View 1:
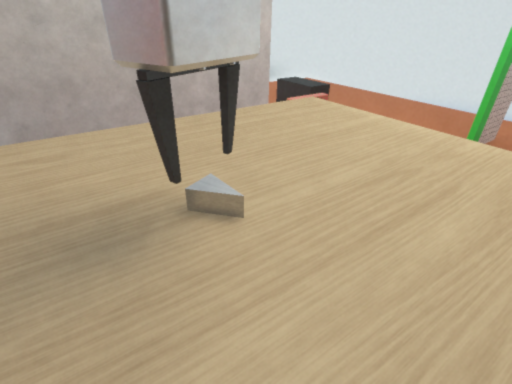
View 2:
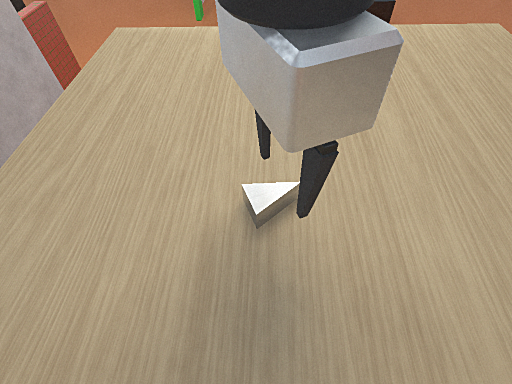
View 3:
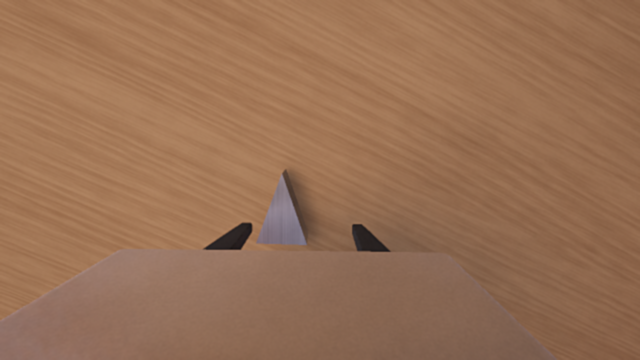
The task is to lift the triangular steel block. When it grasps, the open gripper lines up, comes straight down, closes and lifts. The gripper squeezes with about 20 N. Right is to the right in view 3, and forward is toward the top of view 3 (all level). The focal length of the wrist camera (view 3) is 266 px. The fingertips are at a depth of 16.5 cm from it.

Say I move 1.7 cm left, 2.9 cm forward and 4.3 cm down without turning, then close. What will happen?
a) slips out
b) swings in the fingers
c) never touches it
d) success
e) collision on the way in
d

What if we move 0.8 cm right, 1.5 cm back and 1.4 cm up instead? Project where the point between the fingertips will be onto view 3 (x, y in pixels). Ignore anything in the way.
(314, 261)

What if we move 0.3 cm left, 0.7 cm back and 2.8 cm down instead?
(300, 223)

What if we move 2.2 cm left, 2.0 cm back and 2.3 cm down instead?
(273, 242)

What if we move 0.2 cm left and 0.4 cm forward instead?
(298, 221)
